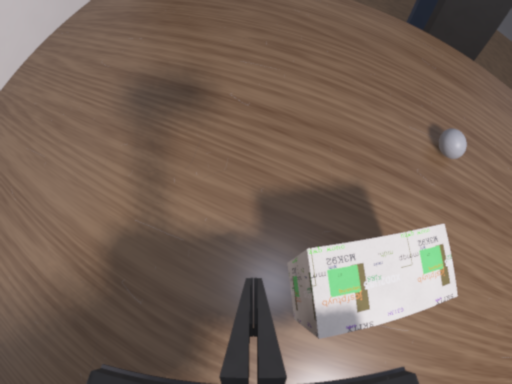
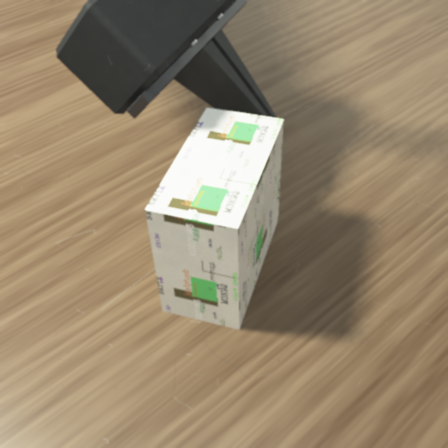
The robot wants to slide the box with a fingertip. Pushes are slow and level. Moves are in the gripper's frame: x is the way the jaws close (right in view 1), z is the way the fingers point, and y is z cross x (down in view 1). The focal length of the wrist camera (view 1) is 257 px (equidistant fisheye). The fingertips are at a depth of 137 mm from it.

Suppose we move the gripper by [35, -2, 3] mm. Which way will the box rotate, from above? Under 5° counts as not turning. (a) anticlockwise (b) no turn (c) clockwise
b
